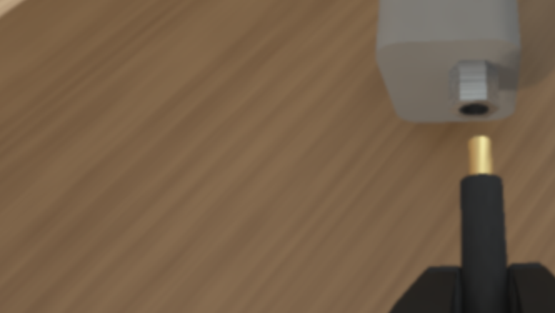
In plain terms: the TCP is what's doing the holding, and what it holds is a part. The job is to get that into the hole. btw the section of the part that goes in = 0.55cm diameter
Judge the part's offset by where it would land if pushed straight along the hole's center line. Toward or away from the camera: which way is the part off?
Away from the camera

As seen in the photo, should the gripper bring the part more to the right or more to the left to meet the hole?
It should bring it more to the left.

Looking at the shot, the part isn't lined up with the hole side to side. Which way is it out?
Right

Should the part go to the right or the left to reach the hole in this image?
The left

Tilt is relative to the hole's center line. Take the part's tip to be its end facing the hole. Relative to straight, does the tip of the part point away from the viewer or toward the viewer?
away
